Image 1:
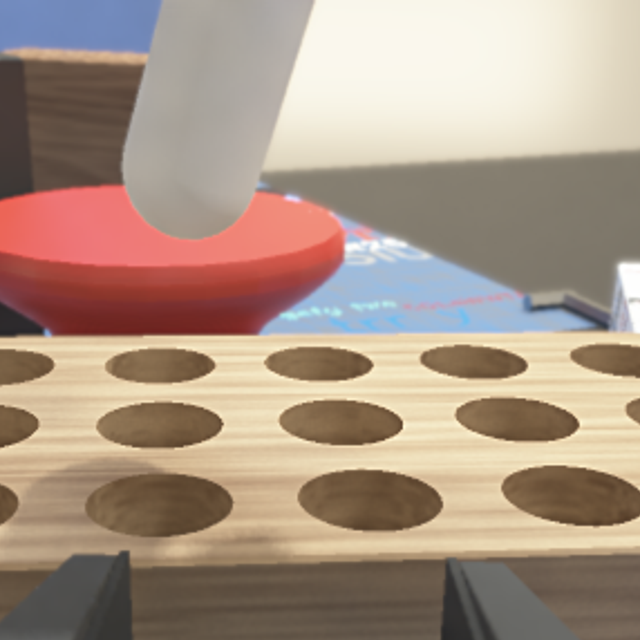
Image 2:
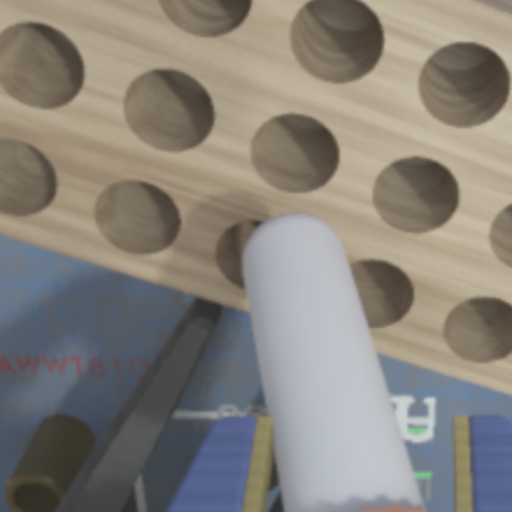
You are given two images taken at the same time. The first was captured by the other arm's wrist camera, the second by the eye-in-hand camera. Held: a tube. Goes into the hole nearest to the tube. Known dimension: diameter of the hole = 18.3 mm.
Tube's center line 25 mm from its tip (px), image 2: (310, 329)

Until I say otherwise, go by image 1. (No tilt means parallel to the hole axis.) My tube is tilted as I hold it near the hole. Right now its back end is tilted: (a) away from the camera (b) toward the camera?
b

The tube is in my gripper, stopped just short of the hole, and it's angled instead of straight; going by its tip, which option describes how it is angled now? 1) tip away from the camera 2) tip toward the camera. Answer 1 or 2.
1
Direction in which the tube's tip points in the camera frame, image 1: [-0.32, 0.84, 0.45]
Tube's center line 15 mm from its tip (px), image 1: (204, 120)
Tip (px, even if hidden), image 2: (286, 232)
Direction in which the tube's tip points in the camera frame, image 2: [-0.25, -0.55, 0.79]

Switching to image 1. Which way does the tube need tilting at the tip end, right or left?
Right
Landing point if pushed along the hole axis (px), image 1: (176, 427)
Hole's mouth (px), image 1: (160, 424)

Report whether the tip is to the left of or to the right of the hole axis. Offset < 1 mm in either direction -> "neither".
Right

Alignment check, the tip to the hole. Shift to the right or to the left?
Left

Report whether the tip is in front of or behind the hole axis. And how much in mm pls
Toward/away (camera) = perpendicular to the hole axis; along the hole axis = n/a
1.3 mm in front

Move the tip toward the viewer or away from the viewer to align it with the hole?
Away
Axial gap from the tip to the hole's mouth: 27.5 mm
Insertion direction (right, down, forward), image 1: [-0.02, 0.89, 0.46]
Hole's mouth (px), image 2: (295, 154)
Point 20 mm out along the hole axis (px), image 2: (282, 201)
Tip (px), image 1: (172, 234)
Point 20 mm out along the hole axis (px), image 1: (155, 287)
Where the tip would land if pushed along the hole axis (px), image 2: (304, 163)

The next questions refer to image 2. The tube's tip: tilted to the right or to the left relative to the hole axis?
Left

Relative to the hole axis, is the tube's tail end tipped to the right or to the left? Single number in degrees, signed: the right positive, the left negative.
17
